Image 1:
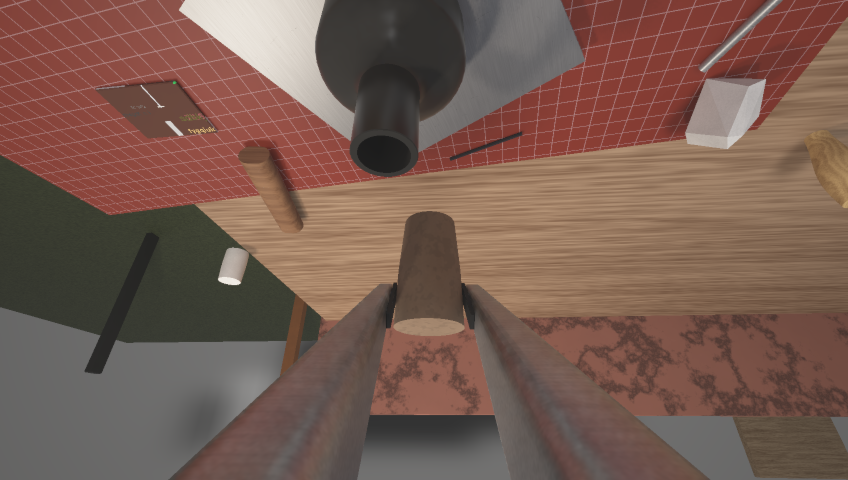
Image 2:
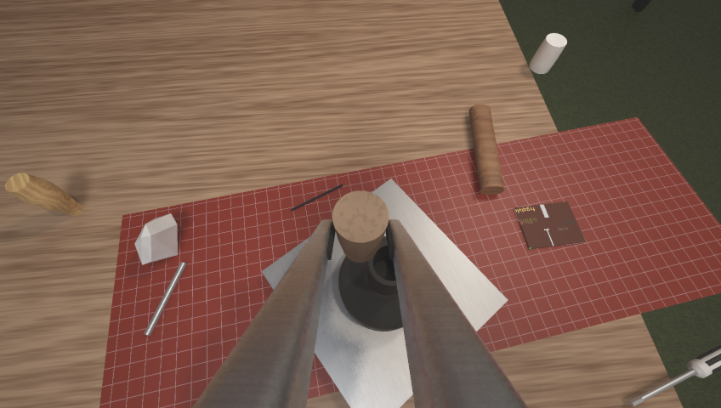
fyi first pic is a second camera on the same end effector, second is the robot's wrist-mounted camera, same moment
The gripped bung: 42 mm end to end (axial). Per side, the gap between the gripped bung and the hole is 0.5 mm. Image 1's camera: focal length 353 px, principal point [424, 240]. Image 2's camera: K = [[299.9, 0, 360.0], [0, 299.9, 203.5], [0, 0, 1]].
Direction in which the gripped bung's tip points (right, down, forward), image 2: [-0.01, 0.43, 0.90]
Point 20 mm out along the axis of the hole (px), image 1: [381, 191]
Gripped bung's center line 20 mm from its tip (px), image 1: [429, 270]
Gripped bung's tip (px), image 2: [360, 245]
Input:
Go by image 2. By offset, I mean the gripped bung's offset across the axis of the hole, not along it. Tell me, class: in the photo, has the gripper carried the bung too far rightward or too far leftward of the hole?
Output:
It has carried it too far leftward.
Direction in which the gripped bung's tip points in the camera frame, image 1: [0.02, -0.88, 0.47]
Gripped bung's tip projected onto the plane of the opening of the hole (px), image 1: [429, 157]
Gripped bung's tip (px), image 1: [429, 224]
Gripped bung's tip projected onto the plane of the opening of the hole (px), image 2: [360, 260]
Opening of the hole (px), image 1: [384, 155]
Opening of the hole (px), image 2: [391, 262]
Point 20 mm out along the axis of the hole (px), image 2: [394, 254]
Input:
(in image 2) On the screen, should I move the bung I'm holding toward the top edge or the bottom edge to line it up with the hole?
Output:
bottom
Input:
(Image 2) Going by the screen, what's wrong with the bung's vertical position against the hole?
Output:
It's high
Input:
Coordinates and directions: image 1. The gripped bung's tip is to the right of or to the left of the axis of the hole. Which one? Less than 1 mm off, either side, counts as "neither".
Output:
Right
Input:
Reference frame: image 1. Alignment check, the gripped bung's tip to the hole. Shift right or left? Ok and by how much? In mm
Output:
20.5 mm left
